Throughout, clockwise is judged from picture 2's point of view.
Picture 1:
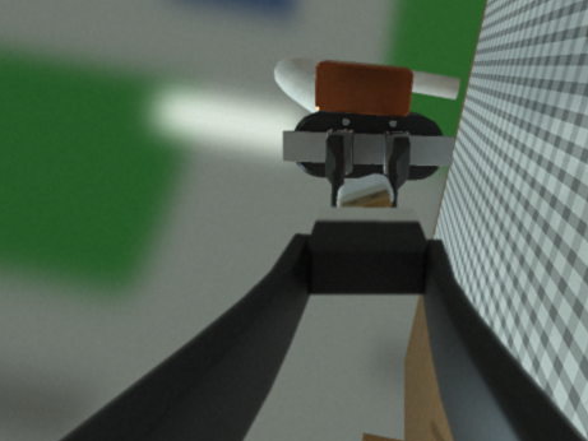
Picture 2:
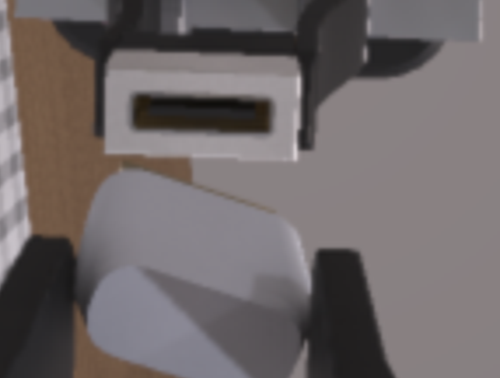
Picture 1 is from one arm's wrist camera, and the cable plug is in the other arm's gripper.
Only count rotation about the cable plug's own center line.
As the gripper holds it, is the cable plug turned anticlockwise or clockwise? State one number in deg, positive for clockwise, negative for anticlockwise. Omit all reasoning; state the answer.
18.1
